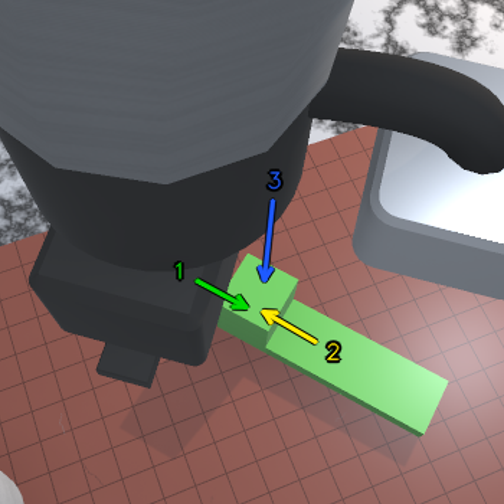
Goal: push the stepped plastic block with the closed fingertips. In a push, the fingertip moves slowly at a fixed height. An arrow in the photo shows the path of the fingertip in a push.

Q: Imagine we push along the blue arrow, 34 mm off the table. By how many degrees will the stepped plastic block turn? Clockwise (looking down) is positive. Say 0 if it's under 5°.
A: -10
